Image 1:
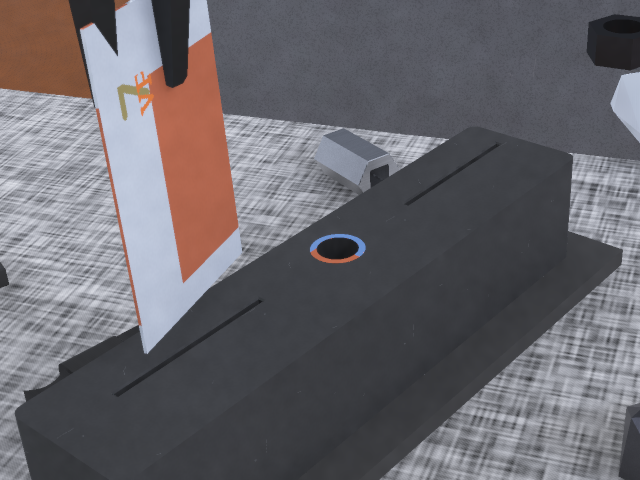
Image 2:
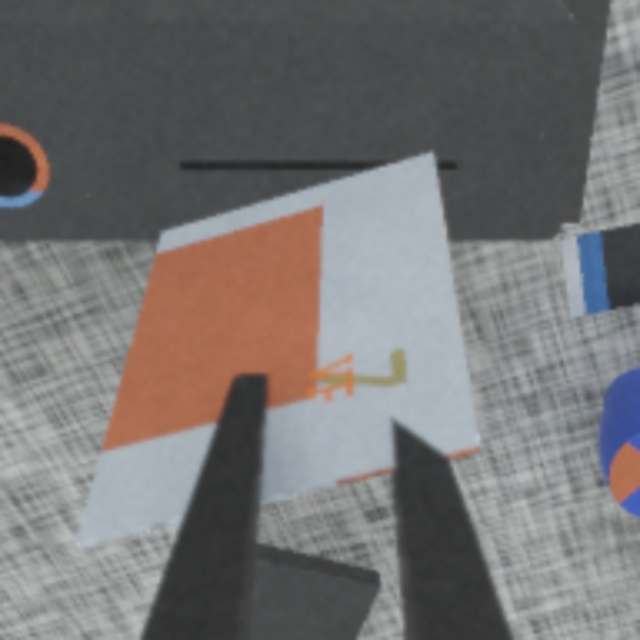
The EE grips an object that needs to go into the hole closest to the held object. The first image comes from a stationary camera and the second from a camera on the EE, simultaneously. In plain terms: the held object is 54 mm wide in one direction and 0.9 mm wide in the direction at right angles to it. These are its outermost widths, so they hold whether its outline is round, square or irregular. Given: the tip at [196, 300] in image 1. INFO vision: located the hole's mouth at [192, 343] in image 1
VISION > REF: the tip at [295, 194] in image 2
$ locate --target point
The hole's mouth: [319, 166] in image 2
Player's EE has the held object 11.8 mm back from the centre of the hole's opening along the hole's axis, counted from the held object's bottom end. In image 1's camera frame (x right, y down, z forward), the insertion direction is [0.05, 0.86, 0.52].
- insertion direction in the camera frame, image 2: [0.00, -0.55, 0.84]
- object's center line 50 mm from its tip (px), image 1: [168, 131]
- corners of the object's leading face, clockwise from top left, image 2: [169, 229], [425, 153], [426, 158], [170, 233]

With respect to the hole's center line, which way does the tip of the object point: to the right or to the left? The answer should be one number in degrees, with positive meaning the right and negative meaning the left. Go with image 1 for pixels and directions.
2

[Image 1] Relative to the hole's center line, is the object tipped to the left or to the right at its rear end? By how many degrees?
left, 2°
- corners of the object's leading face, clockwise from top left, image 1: [237, 255], [240, 255], [150, 351], [147, 350]
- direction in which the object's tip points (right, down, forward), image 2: [0.01, -0.59, 0.80]

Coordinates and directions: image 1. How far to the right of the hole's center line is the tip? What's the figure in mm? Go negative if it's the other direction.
2.9

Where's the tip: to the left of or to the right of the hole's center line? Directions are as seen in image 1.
right
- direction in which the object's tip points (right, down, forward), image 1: [0.09, 0.88, 0.47]

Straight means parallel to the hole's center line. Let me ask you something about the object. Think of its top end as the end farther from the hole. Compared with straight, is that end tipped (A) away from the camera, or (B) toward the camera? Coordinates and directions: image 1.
A

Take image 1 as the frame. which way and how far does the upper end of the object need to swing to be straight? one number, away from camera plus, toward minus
-3°
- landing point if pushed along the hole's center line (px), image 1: [201, 334]
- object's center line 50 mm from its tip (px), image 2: [283, 341]

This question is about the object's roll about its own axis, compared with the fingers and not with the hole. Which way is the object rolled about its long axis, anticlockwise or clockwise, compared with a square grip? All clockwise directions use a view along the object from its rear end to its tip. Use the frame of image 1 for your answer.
anticlockwise
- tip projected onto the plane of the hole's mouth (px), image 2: [296, 171]
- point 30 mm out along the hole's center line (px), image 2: [318, 230]

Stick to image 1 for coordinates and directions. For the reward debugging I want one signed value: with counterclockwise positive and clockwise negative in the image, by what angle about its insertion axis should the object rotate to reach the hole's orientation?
-18°
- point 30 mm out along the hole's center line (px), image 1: [179, 251]

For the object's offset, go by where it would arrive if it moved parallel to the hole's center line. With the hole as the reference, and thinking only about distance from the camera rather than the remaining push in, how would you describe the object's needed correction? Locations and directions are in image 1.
Closer to the camera

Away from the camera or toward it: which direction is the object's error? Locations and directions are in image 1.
Away from the camera.
